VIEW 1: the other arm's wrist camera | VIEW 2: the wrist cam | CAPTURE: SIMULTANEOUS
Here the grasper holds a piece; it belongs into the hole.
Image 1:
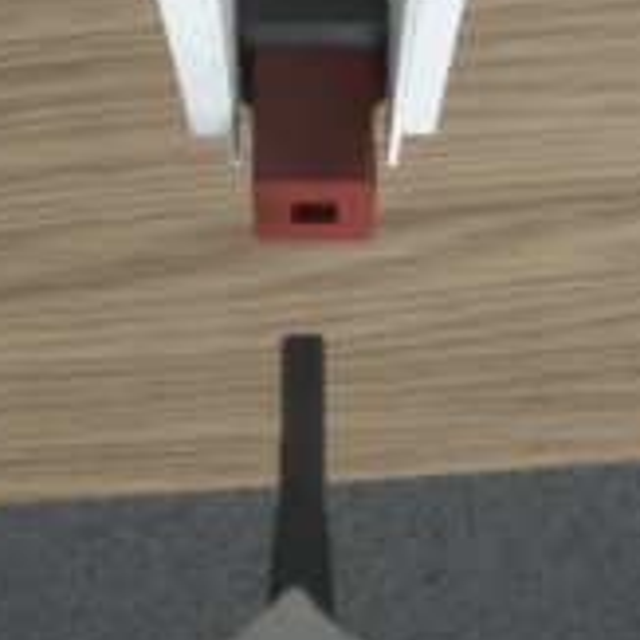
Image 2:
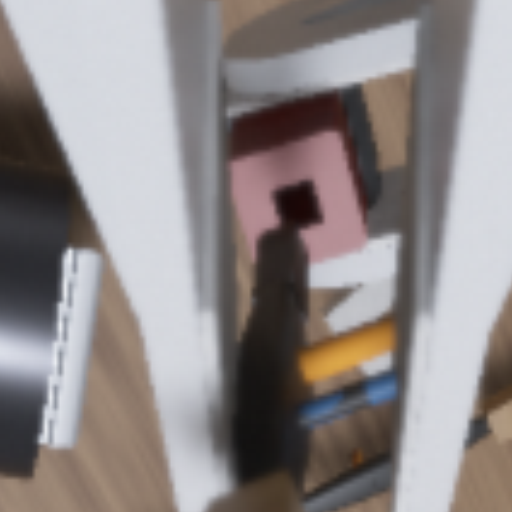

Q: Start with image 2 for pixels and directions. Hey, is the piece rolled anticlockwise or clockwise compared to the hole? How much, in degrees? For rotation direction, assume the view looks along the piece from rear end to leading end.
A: Unclear from this view: somewhere between 6° clockwise and 23° anticlockwise. I'd look again from closer, or from another side.

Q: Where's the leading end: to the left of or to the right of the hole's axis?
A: Left

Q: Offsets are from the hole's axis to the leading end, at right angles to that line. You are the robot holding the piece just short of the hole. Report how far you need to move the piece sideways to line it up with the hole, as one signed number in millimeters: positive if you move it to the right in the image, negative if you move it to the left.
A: +1.1 mm

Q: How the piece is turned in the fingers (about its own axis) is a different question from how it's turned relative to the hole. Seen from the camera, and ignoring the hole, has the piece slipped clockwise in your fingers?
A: No

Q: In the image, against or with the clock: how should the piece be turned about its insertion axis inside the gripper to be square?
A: with the clock

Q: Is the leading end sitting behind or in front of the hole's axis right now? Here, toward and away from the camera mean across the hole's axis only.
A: In front

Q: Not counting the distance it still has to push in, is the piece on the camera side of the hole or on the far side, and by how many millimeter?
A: On the camera side, 0.6 mm.
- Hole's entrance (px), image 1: x=314, y=213
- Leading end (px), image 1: x=304, y=342
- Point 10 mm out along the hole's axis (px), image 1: x=315, y=319
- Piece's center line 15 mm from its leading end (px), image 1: x=302, y=511
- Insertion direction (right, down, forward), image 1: [-0.01, -0.95, 0.31]
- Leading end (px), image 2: x=283, y=245
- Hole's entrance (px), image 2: x=297, y=206
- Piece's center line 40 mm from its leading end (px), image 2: x=271, y=443
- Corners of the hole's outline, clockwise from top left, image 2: x=269, y=190, x=312, y=177, x=325, y=222, x=282, y=235
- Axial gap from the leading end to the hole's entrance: 11.8 mm
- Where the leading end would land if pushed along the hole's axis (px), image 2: x=286, y=198
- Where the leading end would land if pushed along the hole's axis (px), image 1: x=303, y=217
